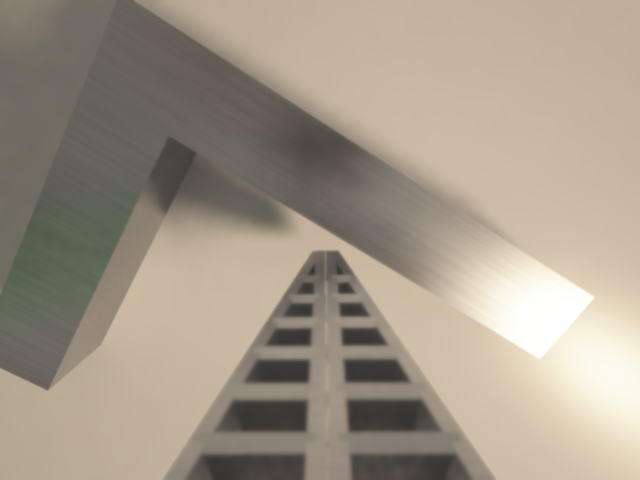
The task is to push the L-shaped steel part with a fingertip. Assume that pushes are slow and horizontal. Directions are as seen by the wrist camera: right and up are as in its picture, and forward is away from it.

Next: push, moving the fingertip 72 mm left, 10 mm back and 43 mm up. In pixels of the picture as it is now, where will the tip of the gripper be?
[69, 112]

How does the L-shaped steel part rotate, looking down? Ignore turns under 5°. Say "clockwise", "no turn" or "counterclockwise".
no turn
